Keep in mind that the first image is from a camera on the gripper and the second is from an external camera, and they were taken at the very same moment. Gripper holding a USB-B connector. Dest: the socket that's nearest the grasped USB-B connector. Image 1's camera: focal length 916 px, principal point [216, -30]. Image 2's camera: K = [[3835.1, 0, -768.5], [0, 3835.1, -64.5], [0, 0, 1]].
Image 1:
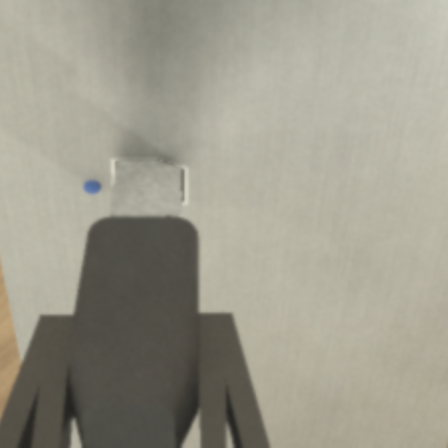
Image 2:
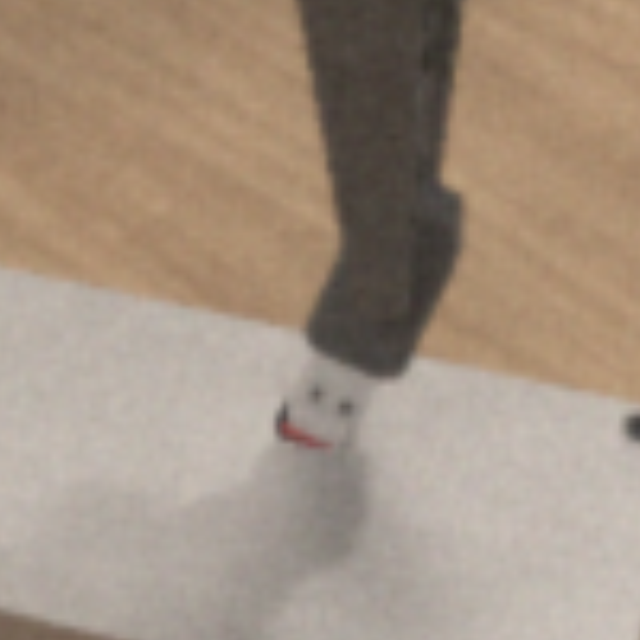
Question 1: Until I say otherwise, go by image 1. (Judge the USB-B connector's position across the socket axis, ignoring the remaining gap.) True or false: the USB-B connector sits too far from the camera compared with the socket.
False
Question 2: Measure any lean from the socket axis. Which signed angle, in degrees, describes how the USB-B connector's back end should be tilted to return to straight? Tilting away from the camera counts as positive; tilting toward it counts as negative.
+15°
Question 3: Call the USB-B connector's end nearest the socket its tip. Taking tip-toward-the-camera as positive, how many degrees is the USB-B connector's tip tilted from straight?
-15 degrees
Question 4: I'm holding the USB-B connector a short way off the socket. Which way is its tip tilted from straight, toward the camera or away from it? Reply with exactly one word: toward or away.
away
